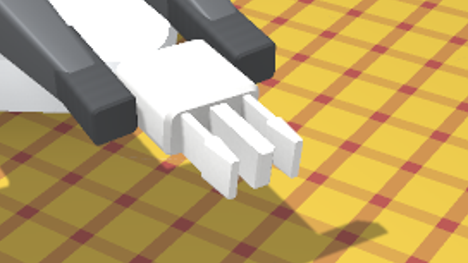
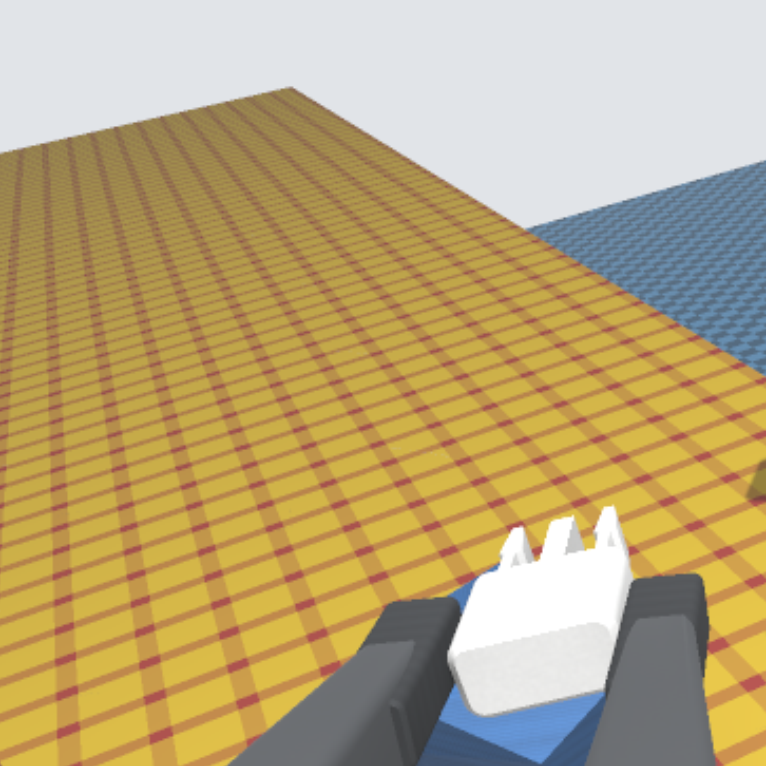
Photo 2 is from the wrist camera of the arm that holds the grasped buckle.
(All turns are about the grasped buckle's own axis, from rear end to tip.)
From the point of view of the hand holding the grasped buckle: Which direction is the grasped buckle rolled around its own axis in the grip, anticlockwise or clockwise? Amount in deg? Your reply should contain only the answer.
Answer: 7.4° anticlockwise

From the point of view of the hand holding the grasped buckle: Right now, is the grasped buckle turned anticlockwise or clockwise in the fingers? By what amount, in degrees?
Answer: 7.4° anticlockwise

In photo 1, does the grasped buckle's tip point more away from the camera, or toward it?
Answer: toward
